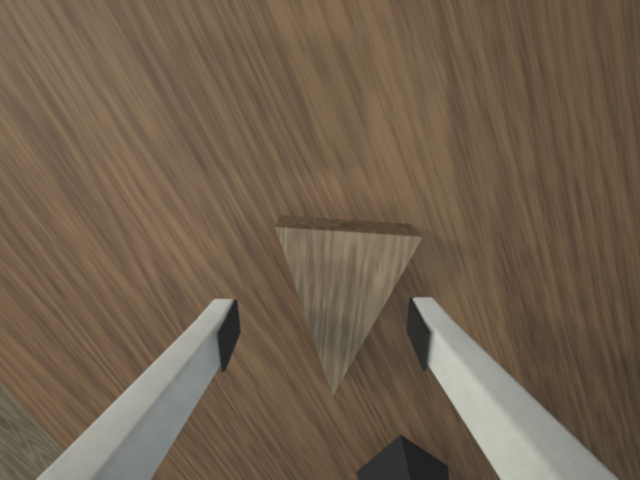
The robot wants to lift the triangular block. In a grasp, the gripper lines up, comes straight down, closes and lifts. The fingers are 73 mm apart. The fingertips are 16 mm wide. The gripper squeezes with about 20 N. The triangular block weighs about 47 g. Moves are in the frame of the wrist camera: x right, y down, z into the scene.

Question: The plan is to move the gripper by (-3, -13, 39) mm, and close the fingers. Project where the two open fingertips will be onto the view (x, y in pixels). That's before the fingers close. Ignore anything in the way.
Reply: (250, 276) and (383, 275)

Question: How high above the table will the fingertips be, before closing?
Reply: 6 mm

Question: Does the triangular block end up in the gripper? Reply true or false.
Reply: false

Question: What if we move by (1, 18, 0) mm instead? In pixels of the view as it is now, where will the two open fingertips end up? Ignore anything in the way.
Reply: (241, 357) and (409, 356)

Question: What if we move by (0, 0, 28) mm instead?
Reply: (252, 303) and (393, 302)
